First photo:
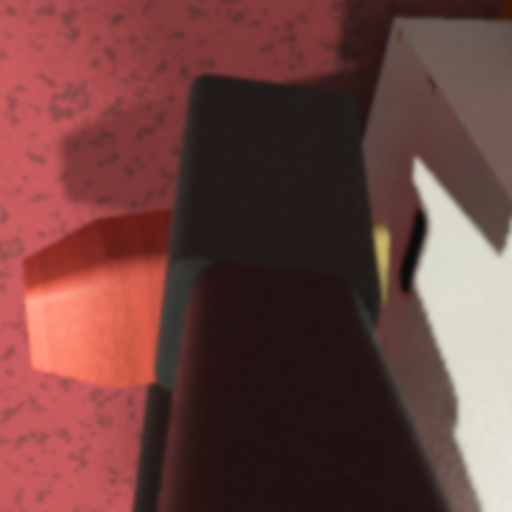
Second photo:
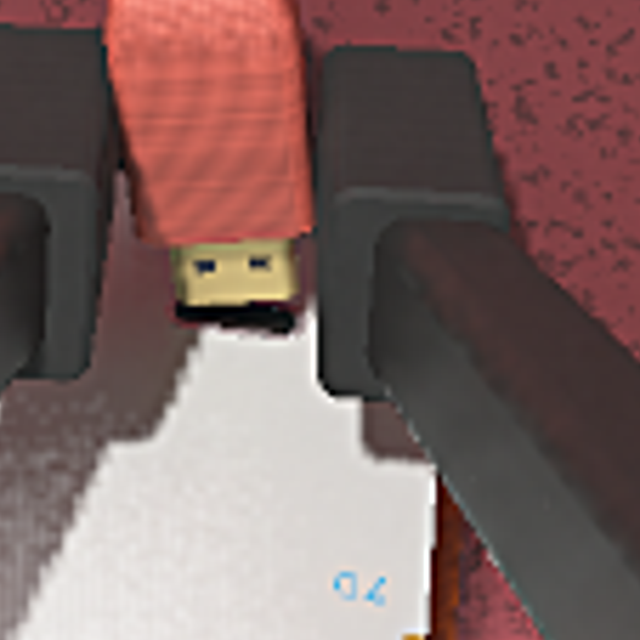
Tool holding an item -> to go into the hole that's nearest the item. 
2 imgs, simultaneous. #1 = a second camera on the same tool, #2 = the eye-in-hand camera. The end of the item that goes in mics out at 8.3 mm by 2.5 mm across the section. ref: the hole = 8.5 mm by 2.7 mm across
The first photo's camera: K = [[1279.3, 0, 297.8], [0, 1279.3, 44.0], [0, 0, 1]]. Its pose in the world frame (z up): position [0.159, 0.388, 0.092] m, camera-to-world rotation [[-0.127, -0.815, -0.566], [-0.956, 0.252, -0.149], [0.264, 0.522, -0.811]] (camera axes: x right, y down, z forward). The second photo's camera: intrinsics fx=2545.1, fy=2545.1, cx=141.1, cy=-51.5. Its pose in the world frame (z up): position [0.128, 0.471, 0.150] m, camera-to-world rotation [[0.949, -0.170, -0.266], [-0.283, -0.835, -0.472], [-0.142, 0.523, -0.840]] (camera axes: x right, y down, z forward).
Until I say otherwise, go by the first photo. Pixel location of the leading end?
(384, 262)

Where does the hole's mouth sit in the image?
(413, 251)

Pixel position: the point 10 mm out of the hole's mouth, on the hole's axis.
(300, 255)

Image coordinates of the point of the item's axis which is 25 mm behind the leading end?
(77, 306)

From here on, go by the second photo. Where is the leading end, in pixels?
(237, 293)

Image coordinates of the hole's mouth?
(236, 316)

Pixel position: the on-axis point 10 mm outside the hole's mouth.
(243, 199)

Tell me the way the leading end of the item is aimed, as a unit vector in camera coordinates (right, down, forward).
[0.12, 0.87, 0.49]

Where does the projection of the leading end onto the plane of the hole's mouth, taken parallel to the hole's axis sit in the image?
(235, 328)

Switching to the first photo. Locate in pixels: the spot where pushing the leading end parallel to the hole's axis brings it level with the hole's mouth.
(419, 260)

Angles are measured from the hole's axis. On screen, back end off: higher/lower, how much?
Lower, 5.8°

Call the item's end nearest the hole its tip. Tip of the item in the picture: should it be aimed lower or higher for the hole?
lower

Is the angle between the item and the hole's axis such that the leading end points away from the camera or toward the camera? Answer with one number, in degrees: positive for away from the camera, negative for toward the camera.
-7.1

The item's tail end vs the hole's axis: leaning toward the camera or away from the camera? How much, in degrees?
away, 7.1°

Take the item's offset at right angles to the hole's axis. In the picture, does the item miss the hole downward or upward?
It misses downward in the picture.

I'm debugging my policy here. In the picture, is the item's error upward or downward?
Downward

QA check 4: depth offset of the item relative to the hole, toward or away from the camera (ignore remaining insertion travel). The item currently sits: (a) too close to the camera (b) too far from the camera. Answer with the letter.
a

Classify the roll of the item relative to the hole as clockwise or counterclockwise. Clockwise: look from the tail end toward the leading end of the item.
counterclockwise

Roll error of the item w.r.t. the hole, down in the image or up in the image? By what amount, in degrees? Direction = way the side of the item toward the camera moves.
up, 4.7°
